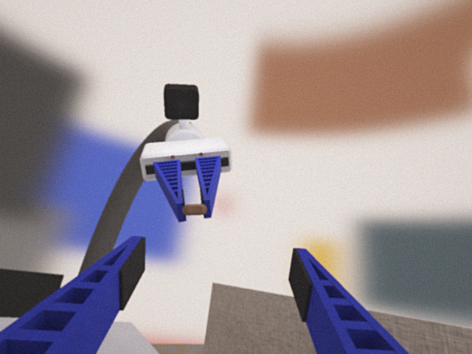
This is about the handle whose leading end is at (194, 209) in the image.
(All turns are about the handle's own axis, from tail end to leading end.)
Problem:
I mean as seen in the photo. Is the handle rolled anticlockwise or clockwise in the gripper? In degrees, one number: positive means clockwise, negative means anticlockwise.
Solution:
6
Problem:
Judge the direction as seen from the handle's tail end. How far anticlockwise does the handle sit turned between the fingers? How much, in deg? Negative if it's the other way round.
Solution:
6
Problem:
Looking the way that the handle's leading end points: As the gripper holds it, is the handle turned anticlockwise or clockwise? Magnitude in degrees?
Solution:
Anticlockwise, 6 degrees
